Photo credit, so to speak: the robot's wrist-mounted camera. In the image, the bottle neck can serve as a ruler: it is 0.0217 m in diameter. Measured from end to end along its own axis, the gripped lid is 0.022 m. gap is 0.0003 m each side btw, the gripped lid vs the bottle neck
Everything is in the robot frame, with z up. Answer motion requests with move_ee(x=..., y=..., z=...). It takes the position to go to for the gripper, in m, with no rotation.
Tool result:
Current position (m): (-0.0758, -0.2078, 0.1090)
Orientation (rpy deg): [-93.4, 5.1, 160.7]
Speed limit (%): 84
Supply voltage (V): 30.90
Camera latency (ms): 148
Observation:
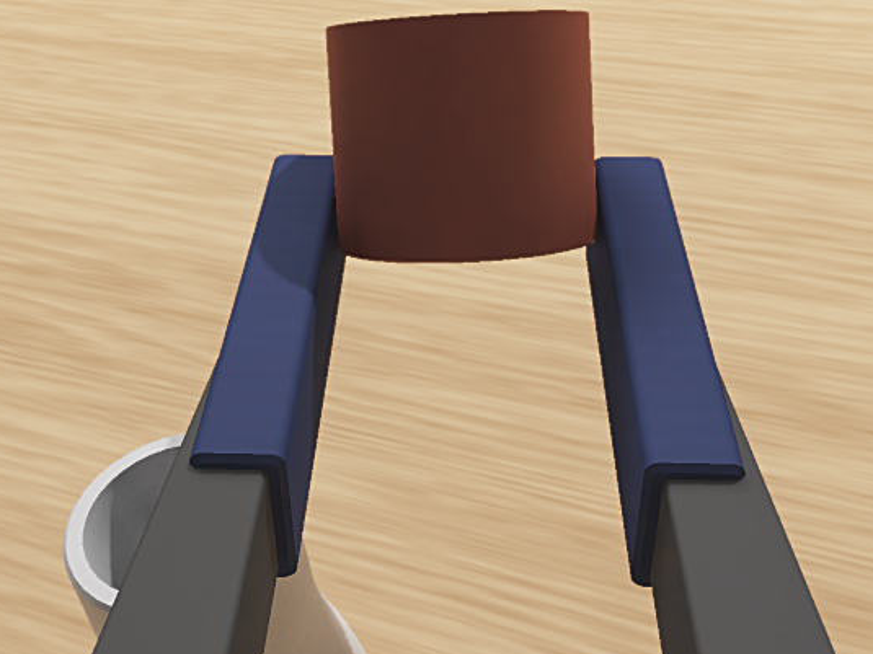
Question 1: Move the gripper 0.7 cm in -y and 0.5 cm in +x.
move_ee(x=-0.0708, y=-0.2148, z=0.1090)
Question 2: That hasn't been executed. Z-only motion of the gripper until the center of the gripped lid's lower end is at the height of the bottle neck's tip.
move_ee(x=-0.0758, y=-0.2078, z=0.0953)
